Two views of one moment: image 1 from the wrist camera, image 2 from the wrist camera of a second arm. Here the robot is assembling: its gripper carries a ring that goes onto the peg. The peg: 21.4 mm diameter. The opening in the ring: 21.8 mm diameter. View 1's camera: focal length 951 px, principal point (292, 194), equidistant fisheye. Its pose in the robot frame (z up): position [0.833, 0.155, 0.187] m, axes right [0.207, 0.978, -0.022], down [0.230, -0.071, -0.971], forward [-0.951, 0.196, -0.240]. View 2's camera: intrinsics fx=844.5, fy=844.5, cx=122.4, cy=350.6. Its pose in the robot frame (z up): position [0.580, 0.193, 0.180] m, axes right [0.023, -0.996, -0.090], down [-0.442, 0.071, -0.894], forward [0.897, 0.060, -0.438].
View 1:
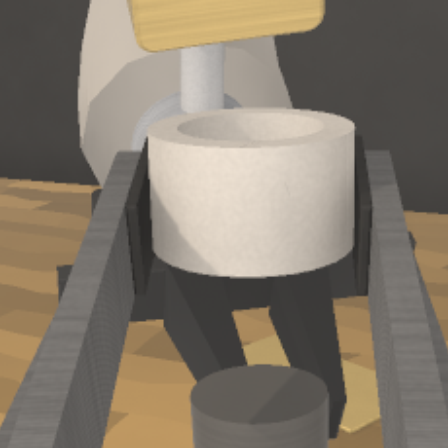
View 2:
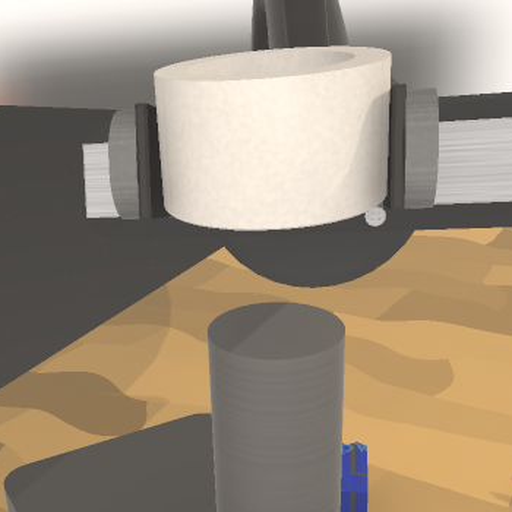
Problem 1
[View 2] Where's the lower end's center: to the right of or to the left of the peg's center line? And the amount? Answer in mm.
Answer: 0 mm

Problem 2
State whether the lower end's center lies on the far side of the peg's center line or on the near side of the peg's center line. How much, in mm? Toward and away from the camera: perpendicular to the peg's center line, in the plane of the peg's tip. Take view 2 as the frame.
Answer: 5 mm to the near side

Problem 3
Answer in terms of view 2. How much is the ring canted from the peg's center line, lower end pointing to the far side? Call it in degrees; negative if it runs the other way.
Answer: -1

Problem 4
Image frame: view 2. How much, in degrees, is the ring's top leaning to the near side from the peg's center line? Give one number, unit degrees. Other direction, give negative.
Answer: -1
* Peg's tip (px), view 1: (258, 392)
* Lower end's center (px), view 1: (253, 243)
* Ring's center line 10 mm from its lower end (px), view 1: (251, 180)
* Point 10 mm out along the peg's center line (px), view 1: (256, 333)
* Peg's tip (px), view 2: (275, 328)
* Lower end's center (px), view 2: (272, 198)
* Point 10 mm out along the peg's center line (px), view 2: (274, 269)
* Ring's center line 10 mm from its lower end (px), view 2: (271, 125)
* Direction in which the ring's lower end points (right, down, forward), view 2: [0.10, 0.90, 0.42]
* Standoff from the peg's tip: 23 mm
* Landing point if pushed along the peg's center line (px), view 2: (274, 342)
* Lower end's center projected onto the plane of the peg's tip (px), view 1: (258, 379)

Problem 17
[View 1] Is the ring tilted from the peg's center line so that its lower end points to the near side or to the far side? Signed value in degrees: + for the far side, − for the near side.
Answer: 1

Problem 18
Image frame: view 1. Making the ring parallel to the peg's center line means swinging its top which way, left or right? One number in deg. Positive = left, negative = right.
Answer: 1
